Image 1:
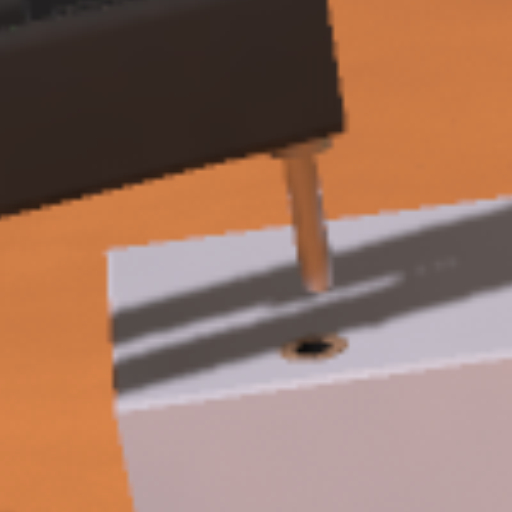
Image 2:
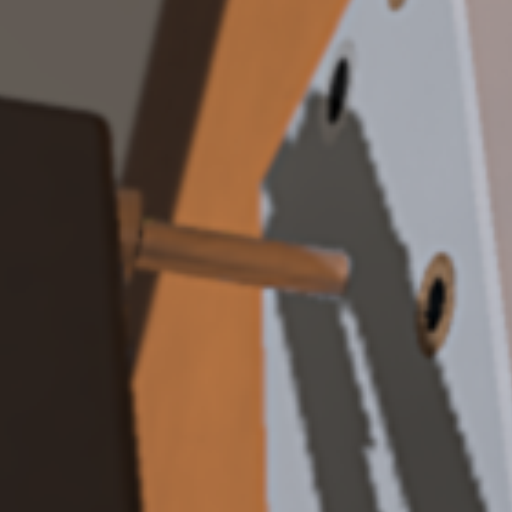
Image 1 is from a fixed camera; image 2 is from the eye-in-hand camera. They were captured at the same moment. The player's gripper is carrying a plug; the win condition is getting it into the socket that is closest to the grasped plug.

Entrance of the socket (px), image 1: (313, 348)
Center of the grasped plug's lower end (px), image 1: (319, 290)
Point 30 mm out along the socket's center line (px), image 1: (274, 110)
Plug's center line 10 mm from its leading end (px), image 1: (307, 211)
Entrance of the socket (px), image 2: (435, 304)
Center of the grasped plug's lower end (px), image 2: (346, 276)
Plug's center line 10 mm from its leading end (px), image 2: (225, 257)
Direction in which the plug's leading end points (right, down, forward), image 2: [0.99, 0.16, 0.04]
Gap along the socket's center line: 7.0 mm
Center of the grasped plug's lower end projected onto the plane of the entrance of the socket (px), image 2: (429, 290)
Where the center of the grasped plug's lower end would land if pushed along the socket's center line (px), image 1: (328, 344)
